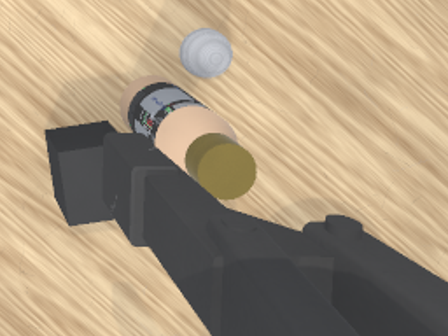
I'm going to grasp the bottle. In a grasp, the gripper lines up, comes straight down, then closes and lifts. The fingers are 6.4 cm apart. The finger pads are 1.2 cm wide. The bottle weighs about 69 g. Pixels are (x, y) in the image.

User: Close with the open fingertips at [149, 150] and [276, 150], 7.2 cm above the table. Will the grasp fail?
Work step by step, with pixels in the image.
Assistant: Way in: clear.
The fingers overlap it by 2.1 cm from their tips.
Width at the pads: 3.2 cm
Once gripped, the pads press on it about 25° from head-on.
Weight: about 69 g
Center of mass: [180, 131], 0.2 cm horizontally from the middle of where it's gripped
The pads can hold that.
Answer: No
